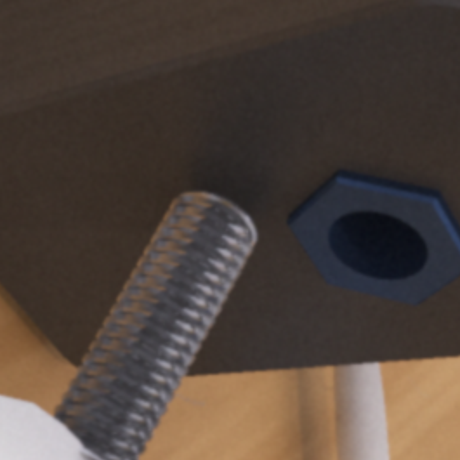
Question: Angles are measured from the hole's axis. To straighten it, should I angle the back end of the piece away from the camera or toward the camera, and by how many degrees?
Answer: Toward the camera, 6 degrees
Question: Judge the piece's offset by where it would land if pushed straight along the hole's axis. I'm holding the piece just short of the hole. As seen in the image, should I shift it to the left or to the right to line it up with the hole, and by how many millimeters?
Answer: To the right, 16.4 mm
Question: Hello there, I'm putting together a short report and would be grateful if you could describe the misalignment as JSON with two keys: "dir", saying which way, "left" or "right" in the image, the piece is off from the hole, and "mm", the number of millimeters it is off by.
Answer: {"dir": "left", "mm": 16.4}
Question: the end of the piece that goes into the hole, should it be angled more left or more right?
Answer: left
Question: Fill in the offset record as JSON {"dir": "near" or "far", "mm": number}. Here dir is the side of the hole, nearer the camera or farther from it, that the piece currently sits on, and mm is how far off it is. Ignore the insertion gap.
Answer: {"dir": "far", "mm": 3.8}
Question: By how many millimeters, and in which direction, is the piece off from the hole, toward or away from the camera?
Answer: 3.8 mm away from the camera
